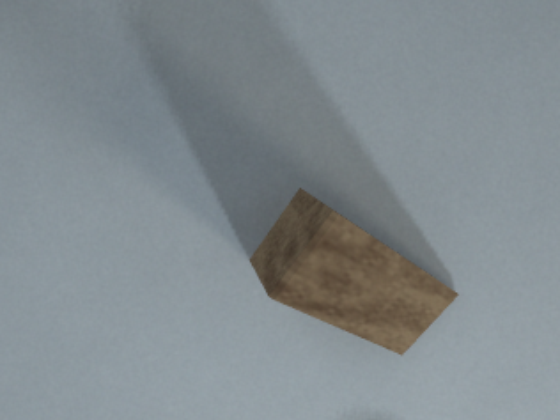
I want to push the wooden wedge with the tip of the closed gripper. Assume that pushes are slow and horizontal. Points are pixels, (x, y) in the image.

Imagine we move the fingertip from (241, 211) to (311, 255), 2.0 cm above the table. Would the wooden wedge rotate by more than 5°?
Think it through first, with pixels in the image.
In the image, it goes mostly right.
The center of mass is at (342, 273). Projected to the push's height, it's at (351, 281).
The push's line passes through the center of mass.
Pushing right, through the center of mass, slides it with almost no turn.
Answer: No
